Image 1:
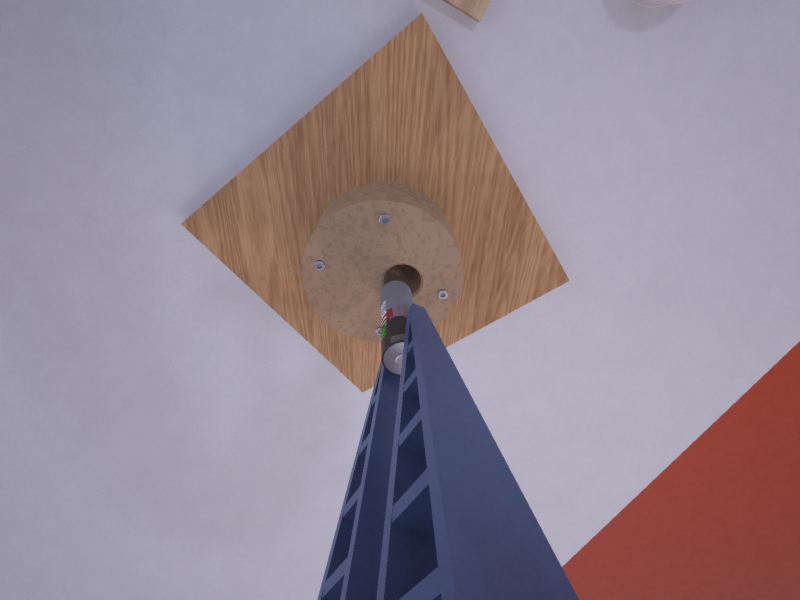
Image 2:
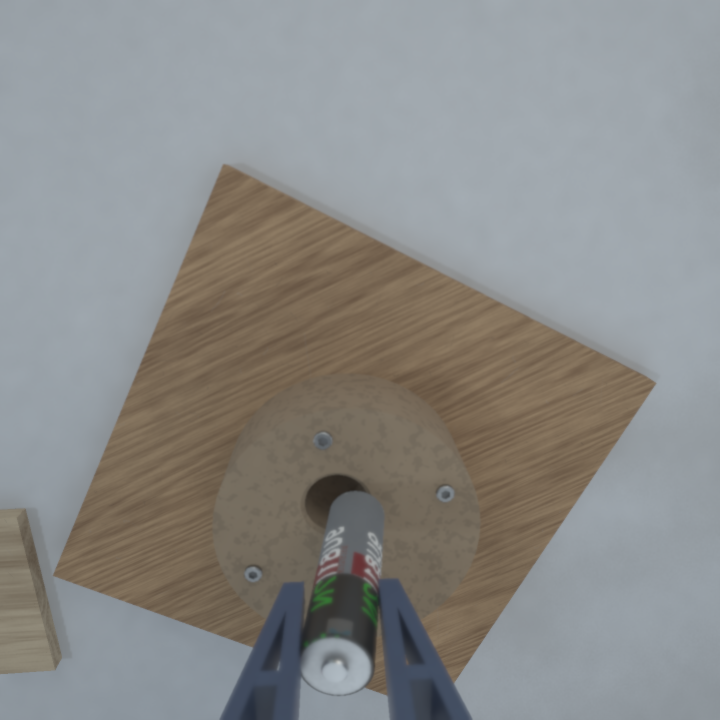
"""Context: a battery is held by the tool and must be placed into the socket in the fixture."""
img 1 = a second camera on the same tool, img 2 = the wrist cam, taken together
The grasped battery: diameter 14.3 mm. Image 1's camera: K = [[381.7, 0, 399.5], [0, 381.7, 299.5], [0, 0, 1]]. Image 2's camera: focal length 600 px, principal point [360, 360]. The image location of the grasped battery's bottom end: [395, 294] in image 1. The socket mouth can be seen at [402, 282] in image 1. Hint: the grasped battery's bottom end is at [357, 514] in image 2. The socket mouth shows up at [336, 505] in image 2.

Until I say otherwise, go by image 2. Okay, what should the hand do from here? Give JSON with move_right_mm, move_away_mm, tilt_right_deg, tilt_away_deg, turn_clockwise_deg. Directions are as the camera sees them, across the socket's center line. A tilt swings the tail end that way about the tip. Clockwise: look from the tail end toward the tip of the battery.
{"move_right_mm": -5.2, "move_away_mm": -0.8, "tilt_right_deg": 7, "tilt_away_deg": 0, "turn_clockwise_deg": 0}
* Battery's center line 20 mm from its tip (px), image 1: [398, 315]
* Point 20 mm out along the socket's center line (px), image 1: [402, 306]
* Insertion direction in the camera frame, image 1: [-0.01, -0.53, 0.85]
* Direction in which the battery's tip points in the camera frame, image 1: [-0.06, -0.44, 0.90]
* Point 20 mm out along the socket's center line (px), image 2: [337, 551]
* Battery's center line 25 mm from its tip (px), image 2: [348, 577]
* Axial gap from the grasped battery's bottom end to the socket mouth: 3.8 mm
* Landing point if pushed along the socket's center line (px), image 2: [356, 506]
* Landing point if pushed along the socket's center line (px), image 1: [395, 290]
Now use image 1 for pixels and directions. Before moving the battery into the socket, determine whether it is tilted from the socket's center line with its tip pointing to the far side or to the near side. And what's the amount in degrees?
6° to the far side
